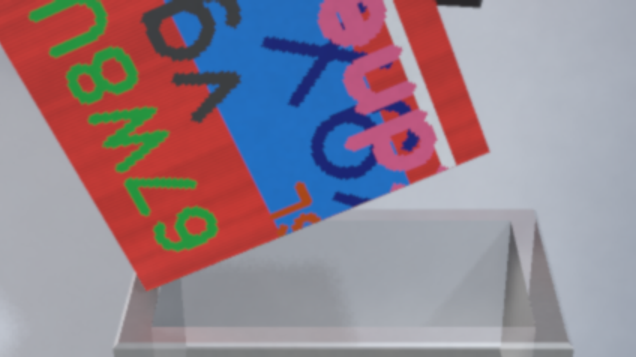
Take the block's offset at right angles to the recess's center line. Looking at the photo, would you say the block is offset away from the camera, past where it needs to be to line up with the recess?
Yes
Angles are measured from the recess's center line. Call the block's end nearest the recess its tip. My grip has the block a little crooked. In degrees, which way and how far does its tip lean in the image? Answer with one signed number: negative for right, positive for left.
-22°
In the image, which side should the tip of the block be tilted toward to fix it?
Left
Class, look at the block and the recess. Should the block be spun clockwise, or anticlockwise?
clockwise
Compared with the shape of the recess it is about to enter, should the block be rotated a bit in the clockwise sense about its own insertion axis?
Yes
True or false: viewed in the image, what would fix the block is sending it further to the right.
True
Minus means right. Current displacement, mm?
3.3 mm
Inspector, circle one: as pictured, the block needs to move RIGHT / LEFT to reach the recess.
Right
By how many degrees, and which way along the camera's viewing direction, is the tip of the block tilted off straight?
3° away from the camera
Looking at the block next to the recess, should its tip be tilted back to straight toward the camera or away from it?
Its tip should be tilted back toward the camera.
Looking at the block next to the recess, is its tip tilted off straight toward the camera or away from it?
Its tip is tilted off away from the camera.
